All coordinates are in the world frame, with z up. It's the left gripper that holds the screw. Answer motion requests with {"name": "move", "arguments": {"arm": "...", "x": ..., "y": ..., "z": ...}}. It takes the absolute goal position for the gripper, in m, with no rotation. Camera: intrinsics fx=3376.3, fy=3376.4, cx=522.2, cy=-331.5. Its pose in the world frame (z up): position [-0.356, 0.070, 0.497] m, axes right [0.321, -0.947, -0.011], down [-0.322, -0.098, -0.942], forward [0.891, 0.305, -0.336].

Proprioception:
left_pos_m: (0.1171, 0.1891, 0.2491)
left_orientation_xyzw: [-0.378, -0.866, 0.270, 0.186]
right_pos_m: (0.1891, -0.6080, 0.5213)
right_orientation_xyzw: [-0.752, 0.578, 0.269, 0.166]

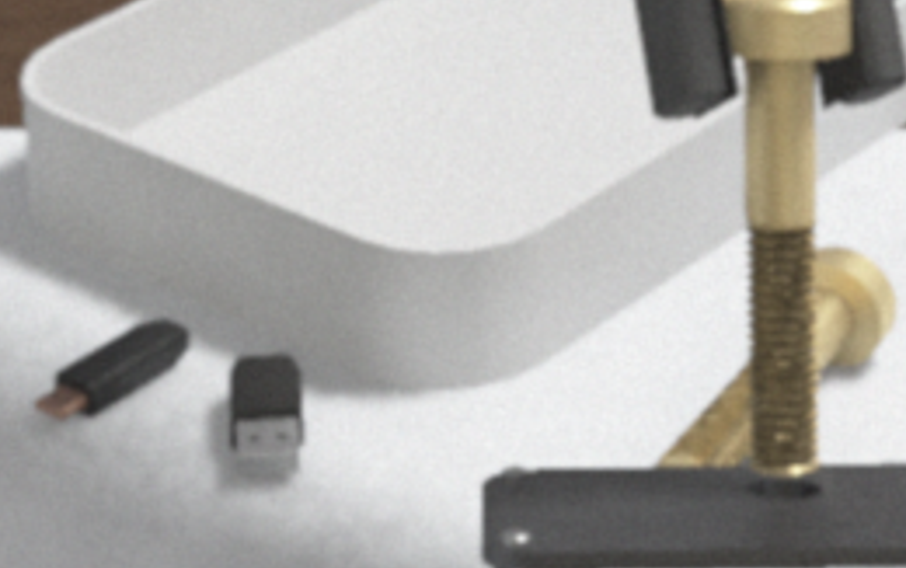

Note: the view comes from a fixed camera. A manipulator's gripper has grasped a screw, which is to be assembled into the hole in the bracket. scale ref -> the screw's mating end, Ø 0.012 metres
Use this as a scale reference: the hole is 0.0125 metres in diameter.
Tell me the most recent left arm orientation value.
[-0.378, -0.866, 0.270, 0.186]
